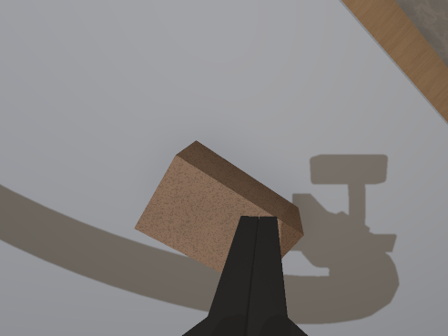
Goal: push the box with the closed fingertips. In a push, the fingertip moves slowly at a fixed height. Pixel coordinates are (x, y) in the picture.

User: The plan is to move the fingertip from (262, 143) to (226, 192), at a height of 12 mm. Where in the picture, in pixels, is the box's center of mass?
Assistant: (225, 216)

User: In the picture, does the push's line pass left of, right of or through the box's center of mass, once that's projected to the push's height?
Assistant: Left of it

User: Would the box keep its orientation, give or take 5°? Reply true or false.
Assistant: false
